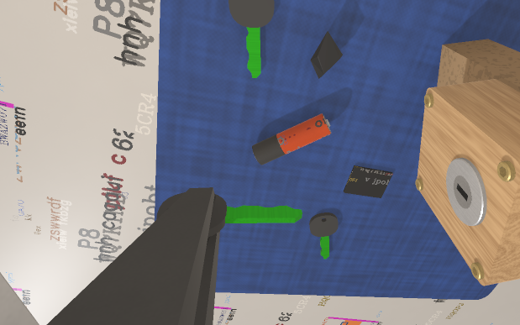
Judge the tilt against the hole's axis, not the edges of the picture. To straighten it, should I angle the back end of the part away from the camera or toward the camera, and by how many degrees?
Away from the camera, 9 degrees
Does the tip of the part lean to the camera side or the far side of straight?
It leans to the far side, by 9°.
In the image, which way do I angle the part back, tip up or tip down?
Tip up
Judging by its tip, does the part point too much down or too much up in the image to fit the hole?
down
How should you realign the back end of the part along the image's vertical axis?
Tilt it down
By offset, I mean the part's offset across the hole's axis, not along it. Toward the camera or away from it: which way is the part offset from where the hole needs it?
Toward
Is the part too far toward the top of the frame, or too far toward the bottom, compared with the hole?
Too far toward the top
